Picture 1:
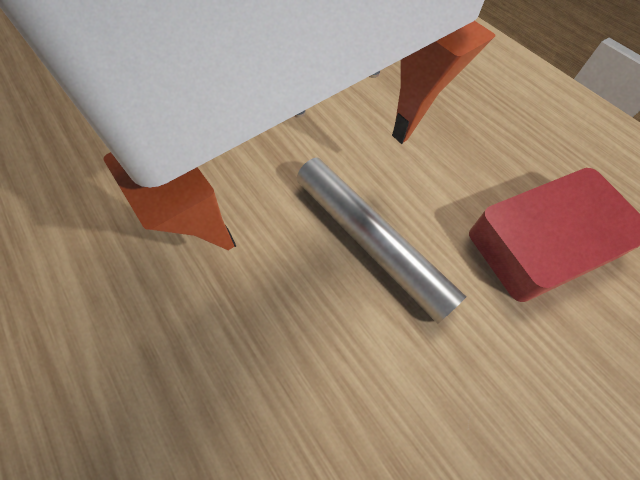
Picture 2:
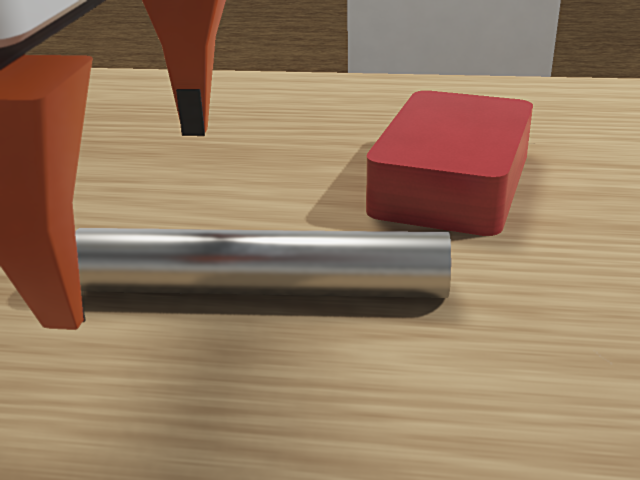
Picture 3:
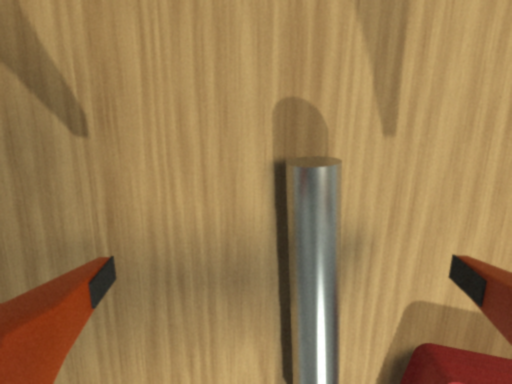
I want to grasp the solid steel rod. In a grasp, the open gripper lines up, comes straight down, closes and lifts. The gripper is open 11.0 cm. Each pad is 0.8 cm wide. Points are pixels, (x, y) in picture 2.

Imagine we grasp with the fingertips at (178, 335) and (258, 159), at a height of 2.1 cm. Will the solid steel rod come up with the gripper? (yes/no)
no
